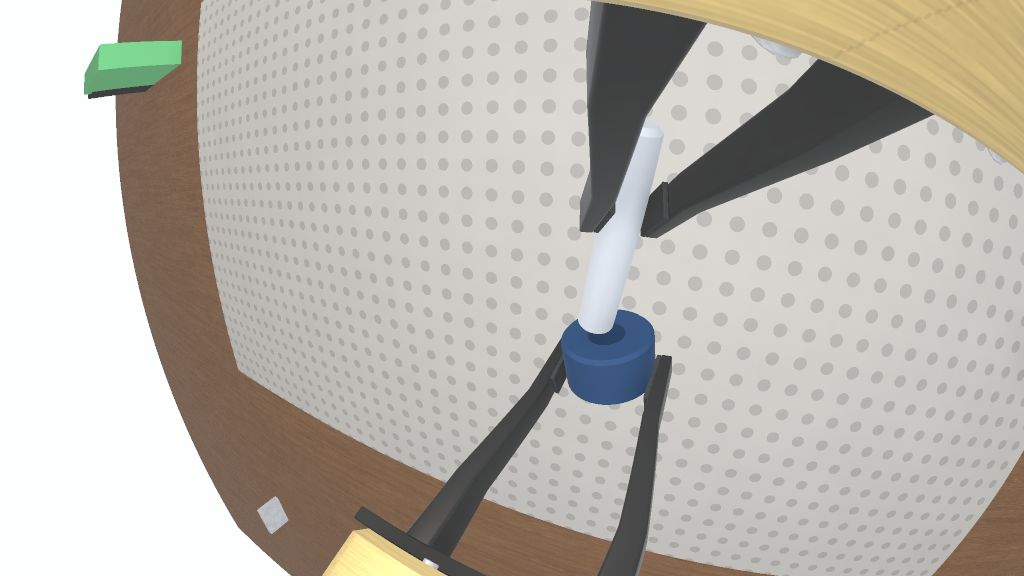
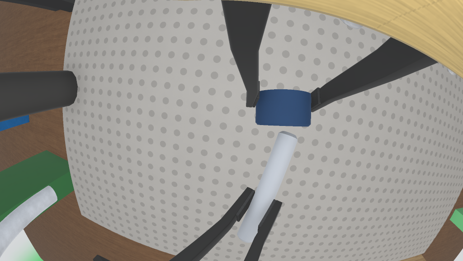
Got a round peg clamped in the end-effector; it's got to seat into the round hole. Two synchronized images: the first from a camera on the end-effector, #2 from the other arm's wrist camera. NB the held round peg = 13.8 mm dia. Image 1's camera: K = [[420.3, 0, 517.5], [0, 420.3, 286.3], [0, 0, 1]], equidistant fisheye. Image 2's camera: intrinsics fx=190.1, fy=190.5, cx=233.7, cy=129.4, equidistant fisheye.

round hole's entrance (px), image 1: x=606, y=333
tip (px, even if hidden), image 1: x=594, y=324
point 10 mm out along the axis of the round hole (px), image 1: x=604, y=312
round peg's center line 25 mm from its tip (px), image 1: x=607, y=274
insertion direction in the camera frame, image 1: [0.20, 0.87, 0.45]
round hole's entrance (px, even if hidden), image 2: x=283, y=125
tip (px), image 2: x=289, y=133
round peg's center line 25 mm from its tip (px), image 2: x=275, y=168
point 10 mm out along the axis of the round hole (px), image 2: x=282, y=140
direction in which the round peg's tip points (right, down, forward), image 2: [0.36, -0.93, 0.04]
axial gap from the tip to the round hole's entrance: 5.1 mm
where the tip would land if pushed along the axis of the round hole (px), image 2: x=289, y=125
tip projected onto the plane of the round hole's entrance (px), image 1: x=596, y=335
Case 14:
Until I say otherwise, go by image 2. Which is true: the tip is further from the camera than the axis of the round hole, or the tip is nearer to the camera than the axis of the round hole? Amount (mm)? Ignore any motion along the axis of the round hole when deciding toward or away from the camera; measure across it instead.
0.7 mm nearer
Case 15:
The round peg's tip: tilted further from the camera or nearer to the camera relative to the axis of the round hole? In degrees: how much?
11° further
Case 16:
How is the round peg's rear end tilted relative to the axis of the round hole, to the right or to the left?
left
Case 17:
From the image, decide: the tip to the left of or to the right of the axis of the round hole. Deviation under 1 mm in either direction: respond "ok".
right
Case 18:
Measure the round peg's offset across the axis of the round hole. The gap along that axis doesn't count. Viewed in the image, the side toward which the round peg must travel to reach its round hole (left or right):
Left
